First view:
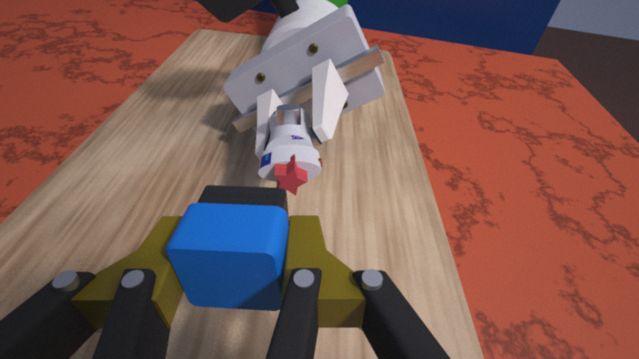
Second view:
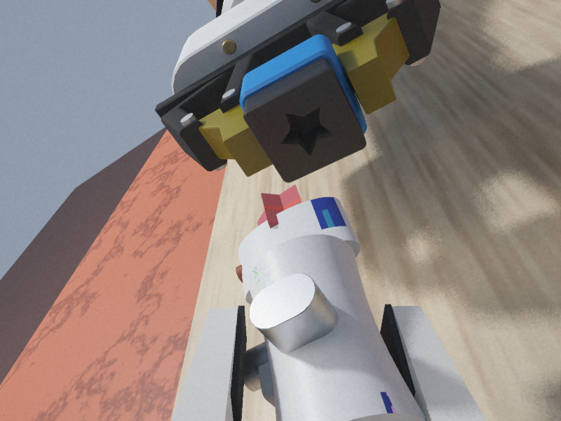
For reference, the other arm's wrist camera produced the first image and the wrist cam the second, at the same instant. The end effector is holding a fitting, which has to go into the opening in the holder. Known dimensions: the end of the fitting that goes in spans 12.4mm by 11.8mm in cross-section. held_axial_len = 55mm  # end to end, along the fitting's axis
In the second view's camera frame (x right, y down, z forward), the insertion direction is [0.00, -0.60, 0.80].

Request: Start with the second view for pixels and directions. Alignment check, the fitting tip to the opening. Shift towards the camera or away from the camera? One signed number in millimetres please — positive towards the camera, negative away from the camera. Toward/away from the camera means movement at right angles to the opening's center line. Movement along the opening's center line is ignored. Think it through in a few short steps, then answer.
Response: The second view: tip at [282, 206], opening at [306, 131]
The first view: tip at [289, 182], opening at [250, 214]
Let g be the gap along the axis, d the offset away from the second view's camera, and s the offset to the right in the second view
s ≈ -6.6 mm
In the second view it looks 15.6 mm out along the axis: 0.44 g + 0.89 d + 0.06 s = 15.6
In the first view it looks 14.8 mm out along the axis: 0.73 g - 0.48 d - 0.48 s = 14.8
Solving: g = 20.9 mm, d = 7.6 mm
Final answer: 7.6
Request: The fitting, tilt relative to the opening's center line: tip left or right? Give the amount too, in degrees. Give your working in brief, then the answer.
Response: Tip at [282, 206]
30 mm back along its center line: [312, 310]
If it were straight, that would be at [283, 309]
The difference has a component of 28.8 px right
At about 5.88 px/mm, that's 28.8 / 5.88 = 4.9 mm
Its rear end leans asin(4.9 / 30) = 9° that way, so its tip points left
Final answer: left, 9 degrees
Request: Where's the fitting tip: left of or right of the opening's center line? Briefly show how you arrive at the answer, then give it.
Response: Tip at [282, 206], opening at [306, 131]
Gap along the axis ≈ 20.8 mm
Pushed straight in, it lands at [281, 159]
Its miss has a component of 26.2 px left
Scale that way ≈ 3.98 px/mm
Offset = 26.2 / 3.98 = 6.6 mm
Final answer: left
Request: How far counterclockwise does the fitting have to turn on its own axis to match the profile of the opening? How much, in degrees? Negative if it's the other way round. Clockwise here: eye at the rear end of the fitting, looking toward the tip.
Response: 0
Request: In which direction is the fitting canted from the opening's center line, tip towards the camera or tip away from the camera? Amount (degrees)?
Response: towards, 2 degrees
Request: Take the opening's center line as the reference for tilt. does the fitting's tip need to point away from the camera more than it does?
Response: yes
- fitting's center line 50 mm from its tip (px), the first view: [290, 126]
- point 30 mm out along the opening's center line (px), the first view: [268, 158]
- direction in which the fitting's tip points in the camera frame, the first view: [0.07, 0.54, -0.84]
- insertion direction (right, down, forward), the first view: [-0.06, 0.62, -0.78]
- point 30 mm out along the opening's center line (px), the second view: [313, 200]
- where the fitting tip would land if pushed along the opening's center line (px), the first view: [280, 225]
